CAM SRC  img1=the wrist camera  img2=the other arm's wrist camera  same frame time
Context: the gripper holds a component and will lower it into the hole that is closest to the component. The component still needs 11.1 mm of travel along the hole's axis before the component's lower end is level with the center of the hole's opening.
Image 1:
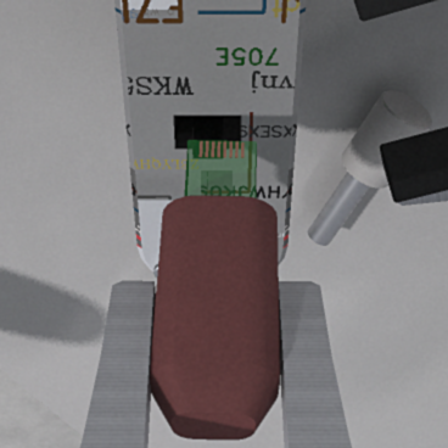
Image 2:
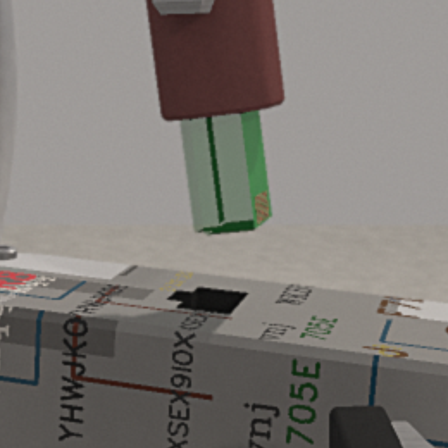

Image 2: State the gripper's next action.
Swing the component's rear end 11° to the right and 4° toward the viewer, pivoting on its tip. Shift the component 2.8 mm to the left and 3.2 mm away from the viewer. Then push it straight in.
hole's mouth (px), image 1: (207, 132)
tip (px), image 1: (222, 153)
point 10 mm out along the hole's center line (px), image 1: (207, 165)
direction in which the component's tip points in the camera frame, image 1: [0.02, -0.84, 0.55]
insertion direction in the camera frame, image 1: [0.00, -0.71, 0.71]
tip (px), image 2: (239, 226)
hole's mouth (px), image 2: (213, 300)
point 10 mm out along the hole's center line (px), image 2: (218, 227)
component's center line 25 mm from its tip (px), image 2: (215, 35)
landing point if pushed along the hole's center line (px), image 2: (233, 307)
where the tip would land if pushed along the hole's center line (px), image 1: (221, 116)
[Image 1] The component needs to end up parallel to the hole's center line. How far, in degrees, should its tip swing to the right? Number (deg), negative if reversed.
-1
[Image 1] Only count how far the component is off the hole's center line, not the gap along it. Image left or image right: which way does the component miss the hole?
Image right
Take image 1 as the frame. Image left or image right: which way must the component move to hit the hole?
Image left
